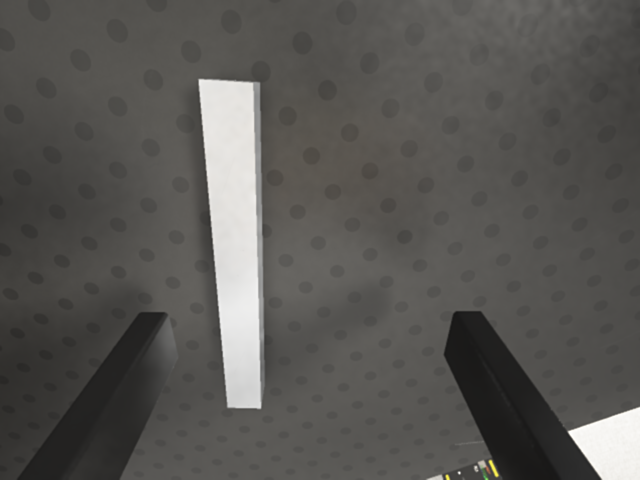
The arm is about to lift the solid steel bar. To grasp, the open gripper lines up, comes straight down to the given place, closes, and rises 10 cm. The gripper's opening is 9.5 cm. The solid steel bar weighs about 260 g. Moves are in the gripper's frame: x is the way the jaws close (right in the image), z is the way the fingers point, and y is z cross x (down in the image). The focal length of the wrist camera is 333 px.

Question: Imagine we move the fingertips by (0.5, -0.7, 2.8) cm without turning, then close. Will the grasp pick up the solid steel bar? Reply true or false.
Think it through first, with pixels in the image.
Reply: Open fingertips: (208, 274) and (437, 273)
Their height above the table: 0.7 cm
Way in: clear.
The fingers overlap it by 0.7 cm from their tips.
Width at the pads: 1.5 cm
Once gripped, the pads press on it head-on.
Weight: about 260 g
Center of mass: (240, 274), 0.1 cm horizontally from the middle of where it's gripped
The pads can hold that.
Answer: true

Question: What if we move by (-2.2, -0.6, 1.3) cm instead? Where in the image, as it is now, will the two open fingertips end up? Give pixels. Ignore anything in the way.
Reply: (124, 298) and (378, 297)

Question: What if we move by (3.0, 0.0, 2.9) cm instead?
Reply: (270, 286) and (490, 286)
